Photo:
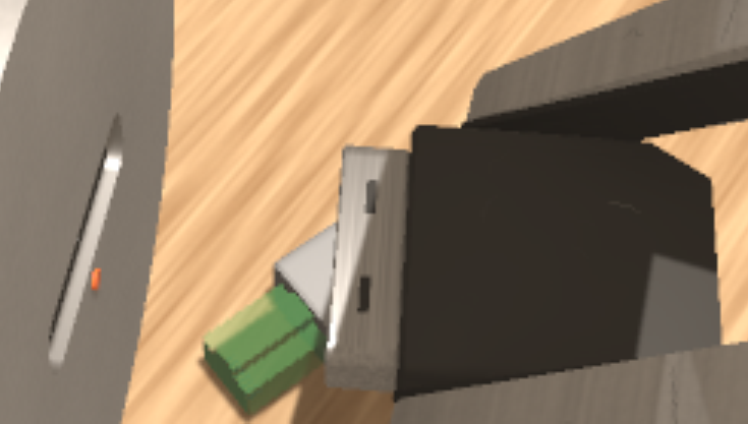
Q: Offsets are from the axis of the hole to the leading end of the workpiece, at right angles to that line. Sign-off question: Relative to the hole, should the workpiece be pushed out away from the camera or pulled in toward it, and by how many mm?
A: In toward the camera, 18.8 mm

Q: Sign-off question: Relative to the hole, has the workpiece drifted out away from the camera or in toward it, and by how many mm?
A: Out away from the camera, 18.8 mm

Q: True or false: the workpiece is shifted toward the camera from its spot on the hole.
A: False

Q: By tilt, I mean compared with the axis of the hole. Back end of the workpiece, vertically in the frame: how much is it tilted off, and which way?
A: 5°, up

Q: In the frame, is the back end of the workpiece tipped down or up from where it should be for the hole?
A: up

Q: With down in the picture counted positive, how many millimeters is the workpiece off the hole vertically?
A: -1.7 mm

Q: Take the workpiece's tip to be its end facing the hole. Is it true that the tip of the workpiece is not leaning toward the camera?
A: No

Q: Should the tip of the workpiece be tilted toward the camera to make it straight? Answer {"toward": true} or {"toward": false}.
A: {"toward": false}
